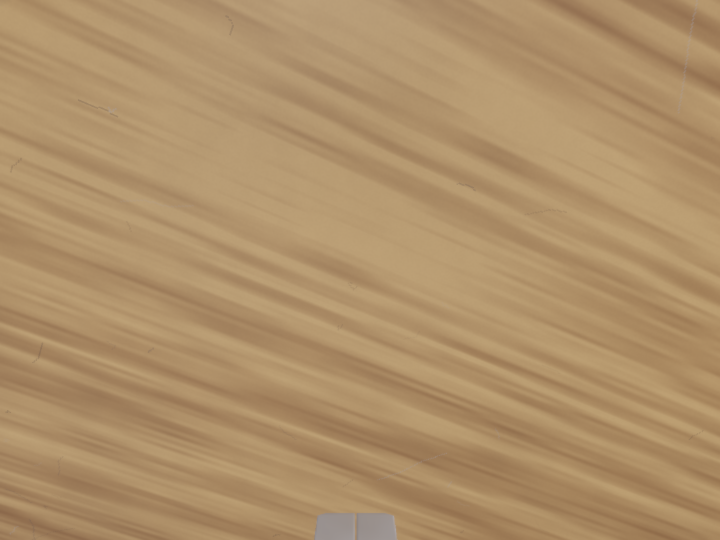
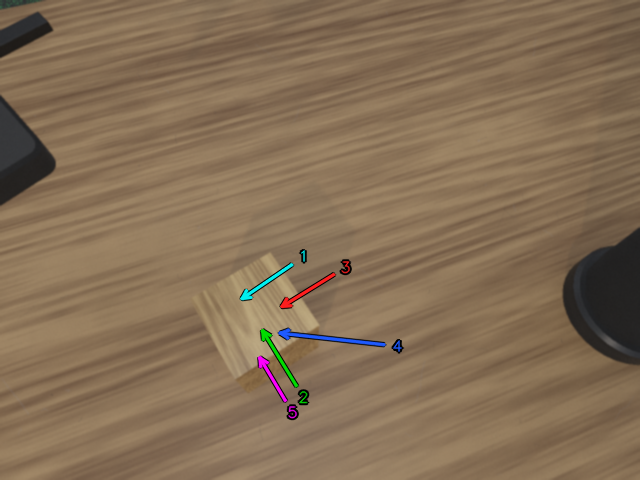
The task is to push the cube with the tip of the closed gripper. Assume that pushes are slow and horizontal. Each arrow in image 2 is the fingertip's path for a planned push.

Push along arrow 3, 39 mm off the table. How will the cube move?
It slides along with almost no turn.
